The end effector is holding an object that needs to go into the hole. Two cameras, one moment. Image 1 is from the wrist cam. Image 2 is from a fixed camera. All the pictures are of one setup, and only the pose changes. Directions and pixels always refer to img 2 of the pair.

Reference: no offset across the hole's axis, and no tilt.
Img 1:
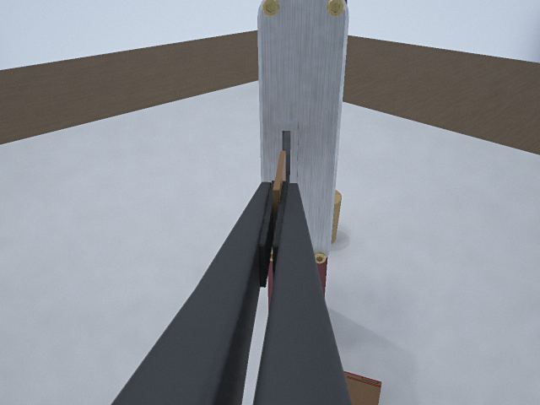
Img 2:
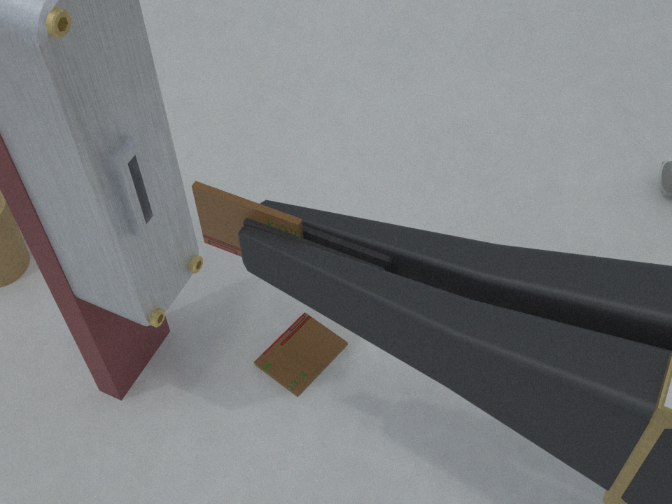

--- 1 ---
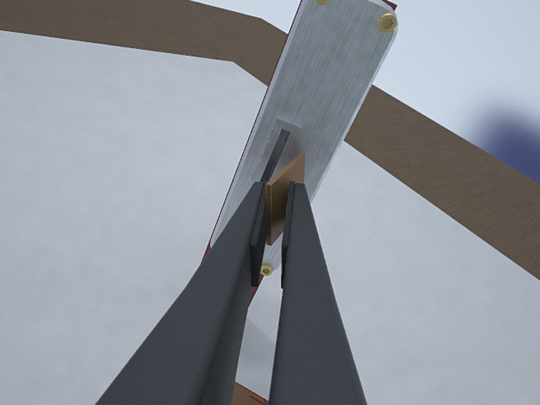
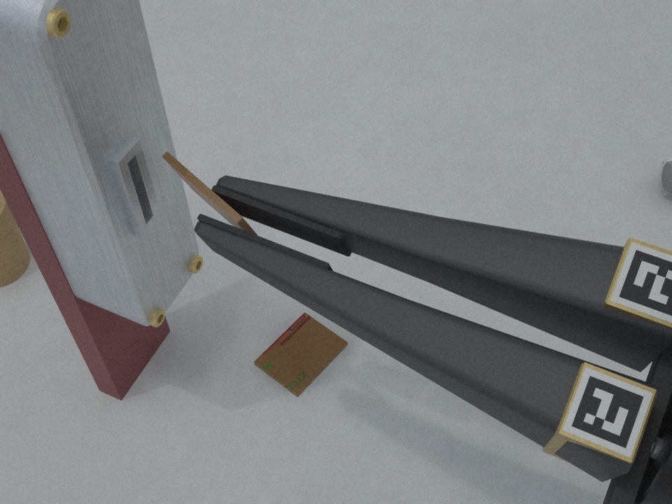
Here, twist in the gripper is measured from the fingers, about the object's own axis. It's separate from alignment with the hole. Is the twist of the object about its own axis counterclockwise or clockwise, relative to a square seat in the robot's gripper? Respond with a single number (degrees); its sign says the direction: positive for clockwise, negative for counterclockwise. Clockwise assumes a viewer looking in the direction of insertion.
0
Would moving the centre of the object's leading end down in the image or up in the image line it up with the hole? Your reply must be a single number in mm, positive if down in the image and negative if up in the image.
+9

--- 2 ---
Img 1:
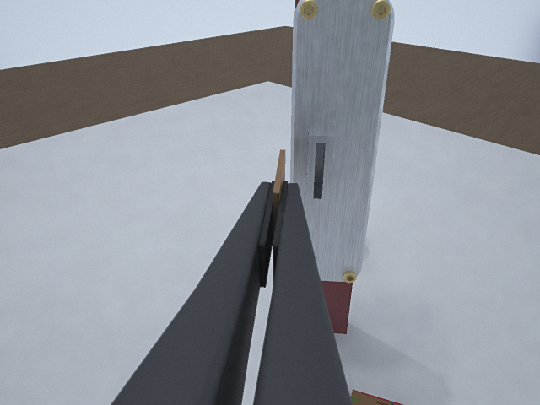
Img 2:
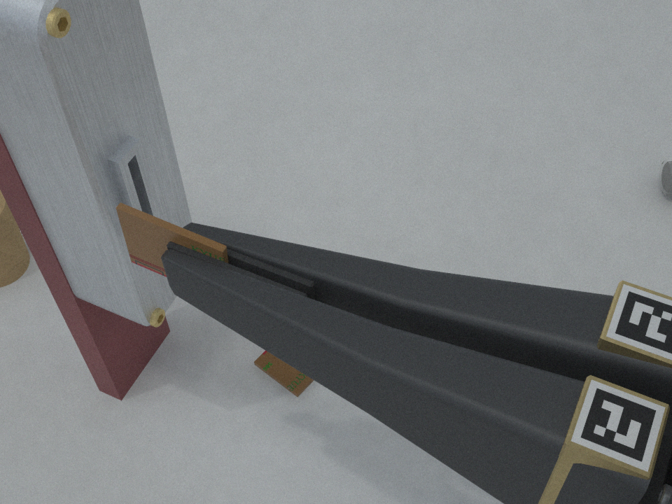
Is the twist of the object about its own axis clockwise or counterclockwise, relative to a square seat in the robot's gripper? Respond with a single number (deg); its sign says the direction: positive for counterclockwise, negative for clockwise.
0
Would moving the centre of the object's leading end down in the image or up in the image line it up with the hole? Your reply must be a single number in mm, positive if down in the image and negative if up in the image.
-12

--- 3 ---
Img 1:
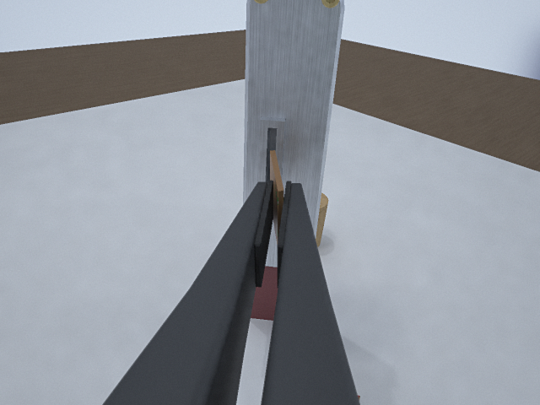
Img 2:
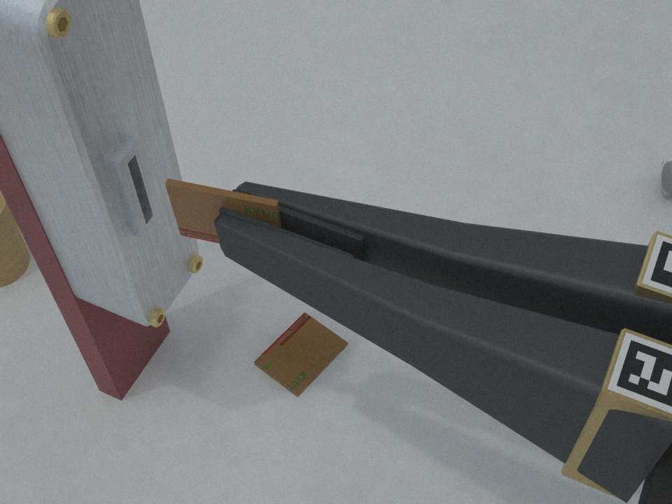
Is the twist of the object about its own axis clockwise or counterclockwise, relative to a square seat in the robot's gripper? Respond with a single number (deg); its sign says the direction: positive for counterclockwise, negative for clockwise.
0
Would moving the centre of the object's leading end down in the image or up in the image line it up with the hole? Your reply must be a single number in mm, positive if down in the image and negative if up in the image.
-1

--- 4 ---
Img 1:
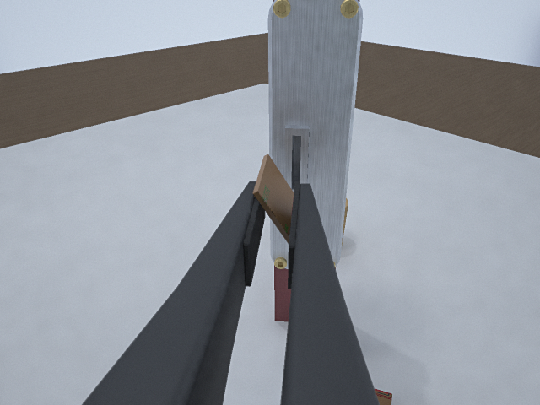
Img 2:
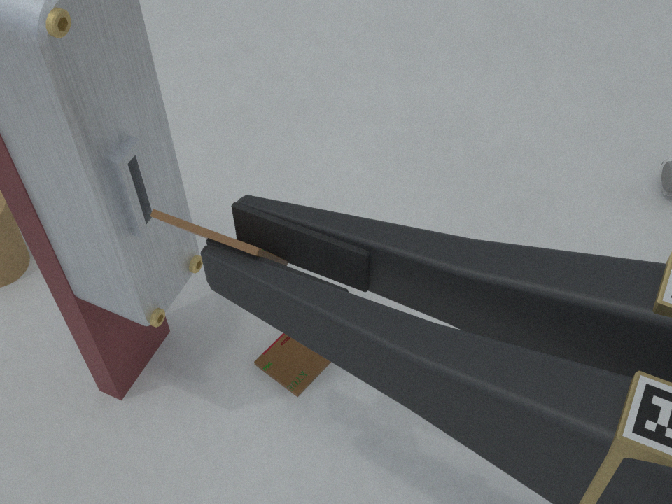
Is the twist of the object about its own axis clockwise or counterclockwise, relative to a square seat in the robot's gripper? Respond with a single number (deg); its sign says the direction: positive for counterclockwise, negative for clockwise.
+32
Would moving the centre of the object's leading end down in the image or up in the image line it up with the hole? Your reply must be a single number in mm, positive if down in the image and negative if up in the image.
-5

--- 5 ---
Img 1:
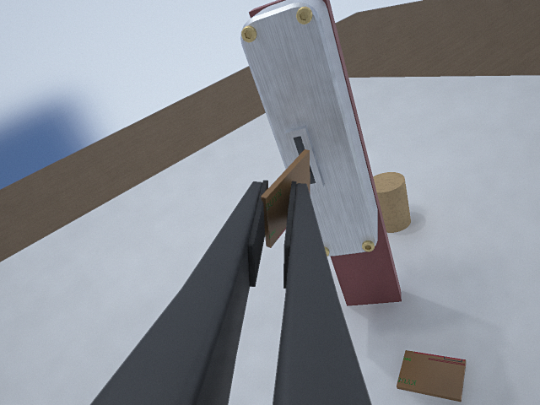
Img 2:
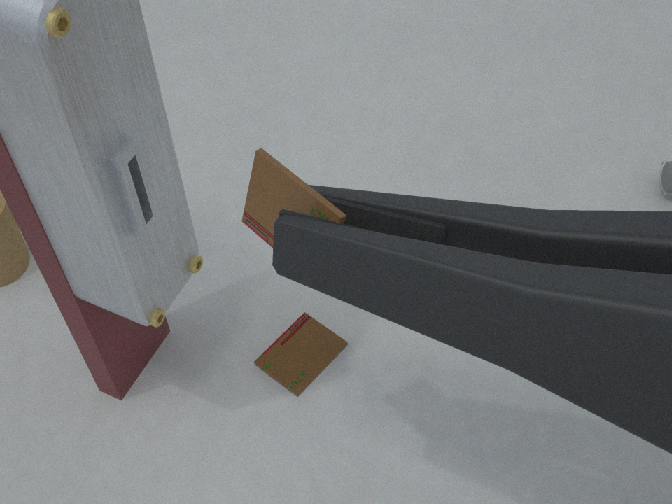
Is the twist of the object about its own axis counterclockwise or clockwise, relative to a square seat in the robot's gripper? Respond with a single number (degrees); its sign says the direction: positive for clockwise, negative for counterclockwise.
-2
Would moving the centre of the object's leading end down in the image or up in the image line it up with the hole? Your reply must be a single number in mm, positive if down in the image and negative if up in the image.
+12
